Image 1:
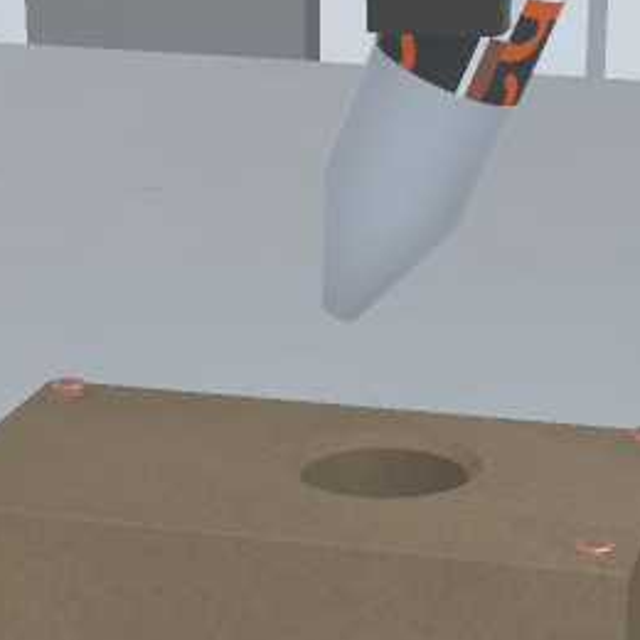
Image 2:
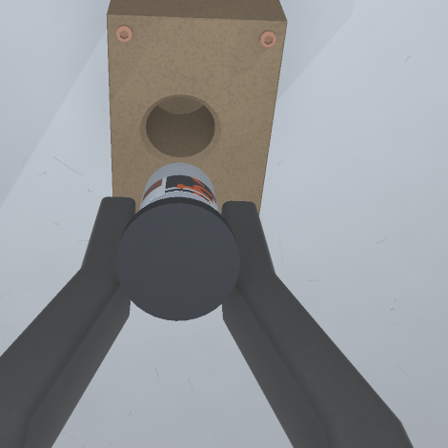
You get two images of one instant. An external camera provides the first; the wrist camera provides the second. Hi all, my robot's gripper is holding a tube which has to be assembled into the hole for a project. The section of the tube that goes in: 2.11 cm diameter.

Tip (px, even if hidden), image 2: [179, 184]
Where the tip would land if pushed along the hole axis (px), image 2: [179, 148]
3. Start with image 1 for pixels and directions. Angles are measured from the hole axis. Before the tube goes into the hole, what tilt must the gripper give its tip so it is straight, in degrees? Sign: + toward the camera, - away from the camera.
+5°
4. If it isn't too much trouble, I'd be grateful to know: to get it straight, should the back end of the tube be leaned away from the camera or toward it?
Away
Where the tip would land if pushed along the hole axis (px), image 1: [338, 459]
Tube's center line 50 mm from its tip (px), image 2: [178, 226]
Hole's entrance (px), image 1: [384, 463]
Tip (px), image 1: [338, 312]
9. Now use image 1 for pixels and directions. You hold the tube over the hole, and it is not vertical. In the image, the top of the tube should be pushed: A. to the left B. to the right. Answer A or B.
A
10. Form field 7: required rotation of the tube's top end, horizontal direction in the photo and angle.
Left, 23°
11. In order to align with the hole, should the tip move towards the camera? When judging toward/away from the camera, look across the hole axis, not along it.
Yes
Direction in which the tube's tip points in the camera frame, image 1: [-0.36, 0.81, 0.47]
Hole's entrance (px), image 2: [180, 131]
